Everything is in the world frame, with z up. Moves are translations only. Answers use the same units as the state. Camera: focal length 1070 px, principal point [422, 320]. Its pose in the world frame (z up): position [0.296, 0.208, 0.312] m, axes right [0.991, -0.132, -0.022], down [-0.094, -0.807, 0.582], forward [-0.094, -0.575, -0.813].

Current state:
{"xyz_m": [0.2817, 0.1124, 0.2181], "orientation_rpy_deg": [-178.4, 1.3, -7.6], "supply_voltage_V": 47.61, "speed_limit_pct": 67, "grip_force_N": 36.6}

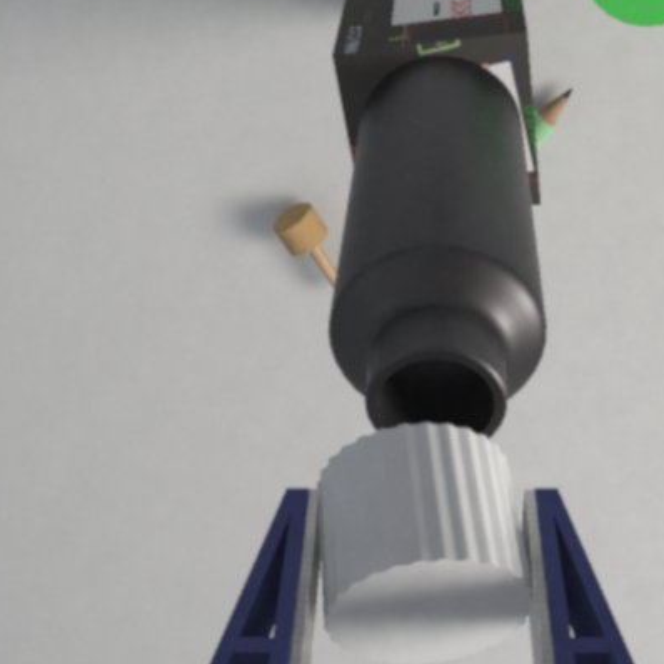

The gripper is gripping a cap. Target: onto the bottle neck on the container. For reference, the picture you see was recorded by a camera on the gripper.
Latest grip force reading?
36.6 N

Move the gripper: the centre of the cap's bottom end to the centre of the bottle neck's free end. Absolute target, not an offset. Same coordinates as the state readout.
[0.2848, 0.1151, 0.2069]

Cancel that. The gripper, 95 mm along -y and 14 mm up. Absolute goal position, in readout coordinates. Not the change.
[0.2817, 0.0174, 0.2321]
